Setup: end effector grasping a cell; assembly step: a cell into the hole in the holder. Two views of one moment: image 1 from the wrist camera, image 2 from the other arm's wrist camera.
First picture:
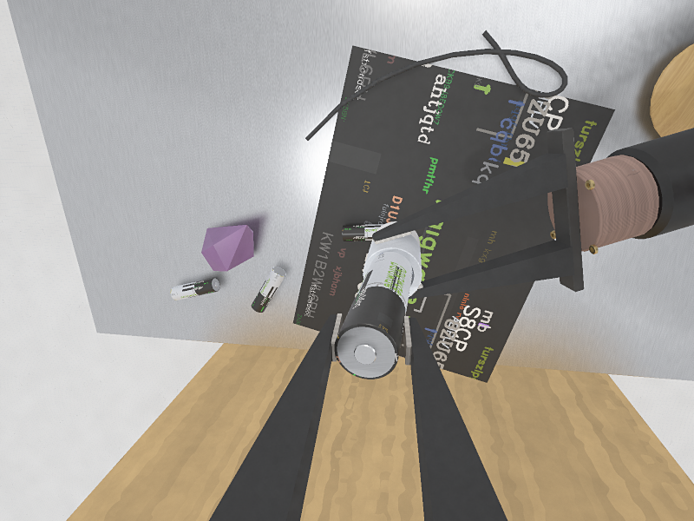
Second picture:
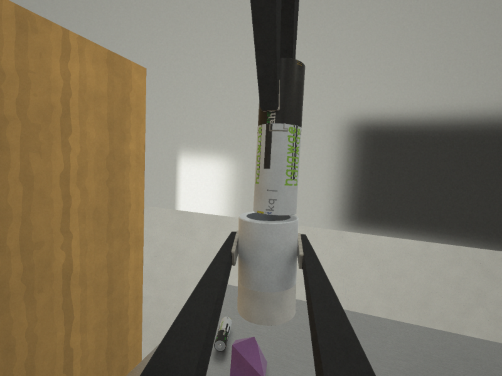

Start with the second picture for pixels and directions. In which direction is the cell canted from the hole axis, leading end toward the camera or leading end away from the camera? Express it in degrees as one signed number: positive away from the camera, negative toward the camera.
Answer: -3.4
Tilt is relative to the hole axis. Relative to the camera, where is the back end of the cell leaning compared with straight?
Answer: Away from the camera
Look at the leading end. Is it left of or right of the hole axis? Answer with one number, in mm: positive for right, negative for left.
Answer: 3
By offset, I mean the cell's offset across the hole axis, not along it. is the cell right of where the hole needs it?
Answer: yes
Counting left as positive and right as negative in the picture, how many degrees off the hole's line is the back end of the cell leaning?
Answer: -1.9°
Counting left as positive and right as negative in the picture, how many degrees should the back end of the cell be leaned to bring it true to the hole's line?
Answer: 1.9°
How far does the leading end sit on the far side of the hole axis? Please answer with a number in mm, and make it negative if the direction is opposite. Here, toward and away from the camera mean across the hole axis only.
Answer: 0
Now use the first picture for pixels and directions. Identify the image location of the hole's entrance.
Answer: (392, 275)
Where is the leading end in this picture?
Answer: (390, 271)
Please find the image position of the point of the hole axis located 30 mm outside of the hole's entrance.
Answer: (388, 303)
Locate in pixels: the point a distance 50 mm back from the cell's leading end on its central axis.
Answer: (375, 322)
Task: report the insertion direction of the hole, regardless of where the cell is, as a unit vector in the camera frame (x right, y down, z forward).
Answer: [0.16, -0.36, 0.92]
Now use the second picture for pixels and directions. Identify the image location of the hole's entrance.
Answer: (268, 216)
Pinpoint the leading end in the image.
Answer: (274, 212)
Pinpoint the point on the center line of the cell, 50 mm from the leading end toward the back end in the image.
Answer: (280, 109)
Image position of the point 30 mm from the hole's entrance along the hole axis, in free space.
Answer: (269, 154)
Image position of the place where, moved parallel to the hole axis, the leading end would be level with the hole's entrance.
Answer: (274, 216)
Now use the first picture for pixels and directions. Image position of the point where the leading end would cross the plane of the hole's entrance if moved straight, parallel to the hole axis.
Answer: (391, 270)
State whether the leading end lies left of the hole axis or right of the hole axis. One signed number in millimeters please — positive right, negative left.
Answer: -1
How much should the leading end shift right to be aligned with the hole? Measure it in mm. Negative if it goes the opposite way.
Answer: 1
